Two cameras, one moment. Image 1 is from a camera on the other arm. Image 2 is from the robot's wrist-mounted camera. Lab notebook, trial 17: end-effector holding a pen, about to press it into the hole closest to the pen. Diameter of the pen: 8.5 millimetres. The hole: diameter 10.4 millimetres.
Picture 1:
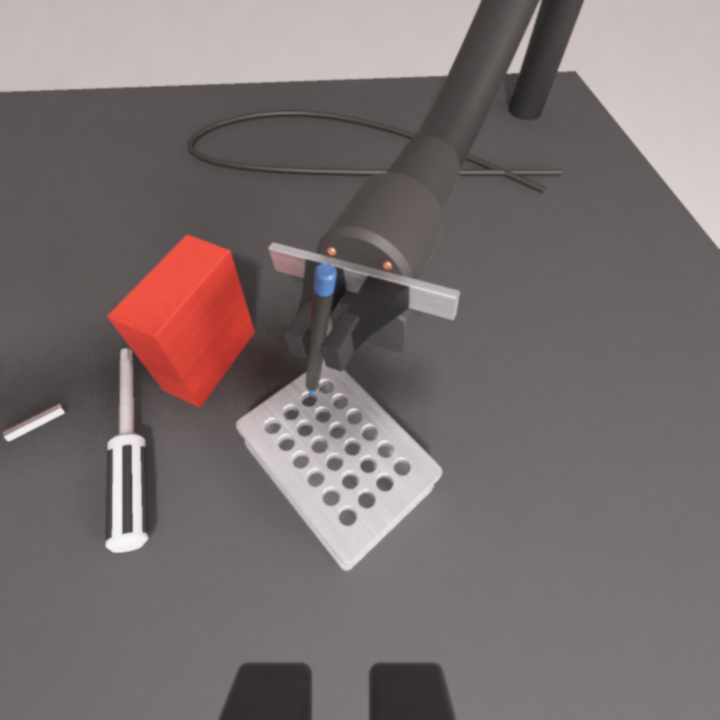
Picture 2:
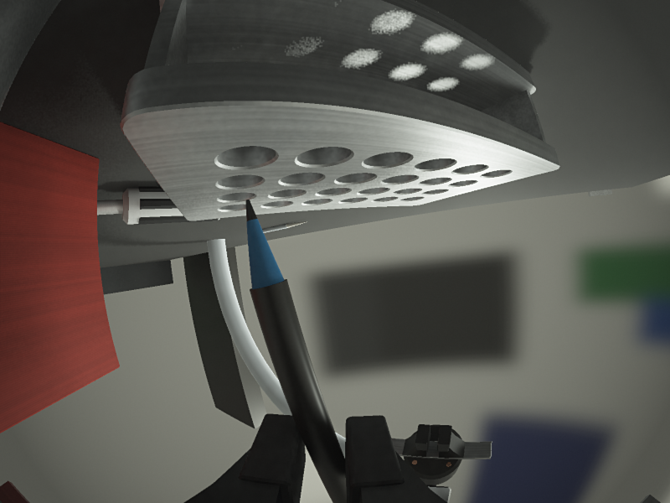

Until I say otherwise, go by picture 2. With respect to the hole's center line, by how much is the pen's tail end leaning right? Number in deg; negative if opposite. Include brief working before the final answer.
Leading end at (247, 199)
50 mm back along its center line: (307, 407)
If it were straight, that would be at (281, 411)
The difference has a component of 25.8 px right
At about 4.11 px/mm, that's 25.8 / 4.11 = 6.3 mm
Its tail end leans asin(6.3 / 50) = 7° that way, so its leading end points left
=> 7
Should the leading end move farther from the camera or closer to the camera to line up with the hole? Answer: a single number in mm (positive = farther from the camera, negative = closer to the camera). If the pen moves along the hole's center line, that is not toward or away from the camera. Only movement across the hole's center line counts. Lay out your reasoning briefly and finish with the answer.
Picture 2: leading end at (247, 199), hole at (240, 182)
Picture 1: leading end at (310, 396), hole at (308, 399)
Let g be the gap along the axis, d the offset away from picture 2's camera, and s the offset to the right in picture 2
s ≈ 1.3 mm
In picture 2 it looks 3.9 mm out along the axis: 0.96 g + 0.28 d = 3.9
In picture 1 it looks 1.5 mm across the axis (right is positive): -0.8 d + 0.59 s = 1.5
Solving: g = 4.3 mm, d = -0.9 mm
=> 0.9
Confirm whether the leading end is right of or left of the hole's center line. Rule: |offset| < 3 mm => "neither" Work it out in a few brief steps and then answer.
Leading end at (247, 199), hole at (240, 182)
Gap along the axis ≈ 4.3 mm
Pushed straight in, it lands at (246, 181)
Its miss has a component of 6.0 px right
Scale that way ≈ 4.45 px/mm
Offset = 6.0 / 4.45 = 1.3 mm
=> neither
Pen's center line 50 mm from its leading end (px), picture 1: (315, 361)
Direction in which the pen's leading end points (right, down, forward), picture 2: [-0.25, -0.97, -0.02]
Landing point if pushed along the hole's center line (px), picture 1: (311, 399)
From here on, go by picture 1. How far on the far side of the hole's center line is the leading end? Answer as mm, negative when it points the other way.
-0.6
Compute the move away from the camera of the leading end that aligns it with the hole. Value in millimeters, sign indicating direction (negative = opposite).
0.6
